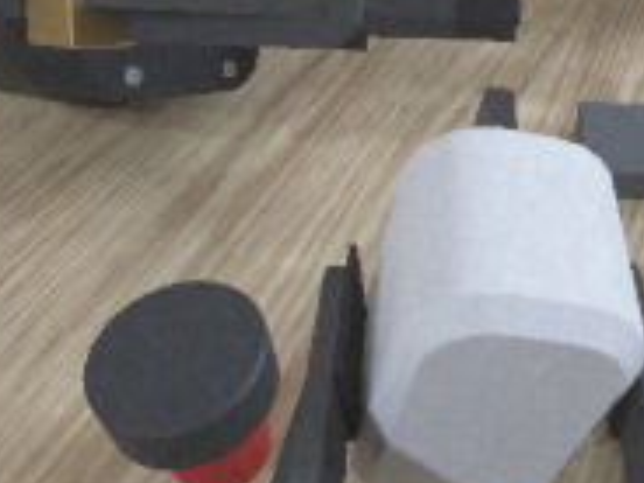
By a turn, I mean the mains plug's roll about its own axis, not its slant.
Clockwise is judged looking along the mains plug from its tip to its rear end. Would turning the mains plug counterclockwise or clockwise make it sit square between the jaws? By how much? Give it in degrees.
Clockwise, 14.6 degrees
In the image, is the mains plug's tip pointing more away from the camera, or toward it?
Away
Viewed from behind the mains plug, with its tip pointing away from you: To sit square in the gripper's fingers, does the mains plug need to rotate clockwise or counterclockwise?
Counterclockwise
